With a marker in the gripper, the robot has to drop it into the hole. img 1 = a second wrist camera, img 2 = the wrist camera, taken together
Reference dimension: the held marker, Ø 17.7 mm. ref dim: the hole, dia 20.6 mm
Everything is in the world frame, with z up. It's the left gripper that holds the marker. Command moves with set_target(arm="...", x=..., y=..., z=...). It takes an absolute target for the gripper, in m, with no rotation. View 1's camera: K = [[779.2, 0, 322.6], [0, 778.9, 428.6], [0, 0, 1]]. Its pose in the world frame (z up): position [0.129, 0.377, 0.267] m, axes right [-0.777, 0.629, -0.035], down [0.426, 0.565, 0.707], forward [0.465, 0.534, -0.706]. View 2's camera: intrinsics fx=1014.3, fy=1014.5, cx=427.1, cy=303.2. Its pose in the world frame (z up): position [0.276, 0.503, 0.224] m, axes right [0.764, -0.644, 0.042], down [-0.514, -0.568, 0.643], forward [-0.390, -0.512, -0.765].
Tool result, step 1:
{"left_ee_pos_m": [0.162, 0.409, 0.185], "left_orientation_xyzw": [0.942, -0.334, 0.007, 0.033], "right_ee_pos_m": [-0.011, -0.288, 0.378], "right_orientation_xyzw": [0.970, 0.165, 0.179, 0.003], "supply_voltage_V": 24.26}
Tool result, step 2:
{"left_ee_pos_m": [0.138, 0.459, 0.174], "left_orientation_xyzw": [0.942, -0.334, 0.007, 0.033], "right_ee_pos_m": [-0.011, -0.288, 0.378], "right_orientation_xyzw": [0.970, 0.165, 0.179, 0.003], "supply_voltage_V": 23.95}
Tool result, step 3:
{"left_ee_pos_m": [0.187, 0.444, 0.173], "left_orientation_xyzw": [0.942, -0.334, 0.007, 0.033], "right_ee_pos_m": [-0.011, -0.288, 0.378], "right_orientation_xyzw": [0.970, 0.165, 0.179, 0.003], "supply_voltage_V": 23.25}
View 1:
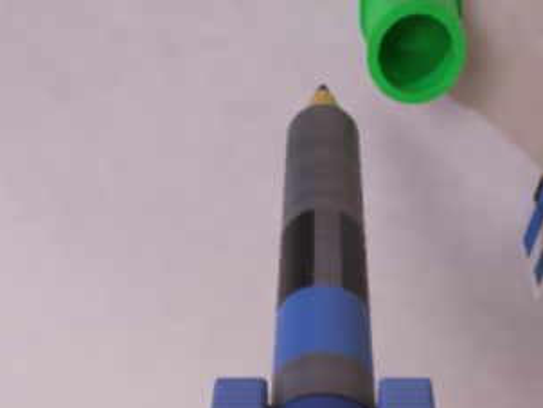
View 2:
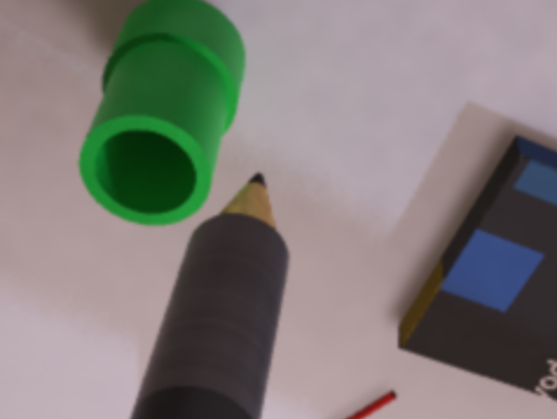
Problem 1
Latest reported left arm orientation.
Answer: [0.942, -0.334, 0.007, 0.033]
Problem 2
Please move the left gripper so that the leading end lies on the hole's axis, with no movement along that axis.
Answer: set_target(arm="left", x=0.165, y=0.456, z=0.173)
